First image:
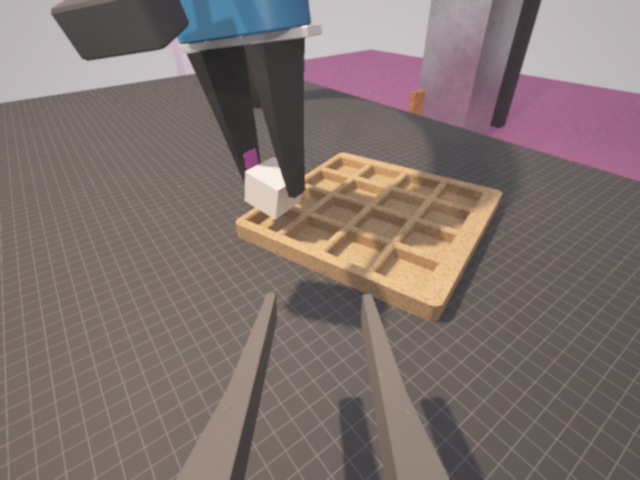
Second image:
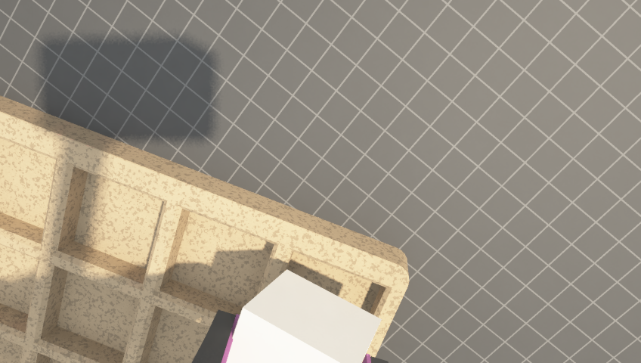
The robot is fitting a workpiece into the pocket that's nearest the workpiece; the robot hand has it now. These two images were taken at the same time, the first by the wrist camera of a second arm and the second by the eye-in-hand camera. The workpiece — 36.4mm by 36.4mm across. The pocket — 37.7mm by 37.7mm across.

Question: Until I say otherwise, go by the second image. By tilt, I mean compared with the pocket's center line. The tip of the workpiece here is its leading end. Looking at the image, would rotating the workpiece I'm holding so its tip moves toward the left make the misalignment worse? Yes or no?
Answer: No
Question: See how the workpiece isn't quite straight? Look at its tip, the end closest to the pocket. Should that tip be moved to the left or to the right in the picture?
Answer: Left
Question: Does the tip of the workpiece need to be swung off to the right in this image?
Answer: No.
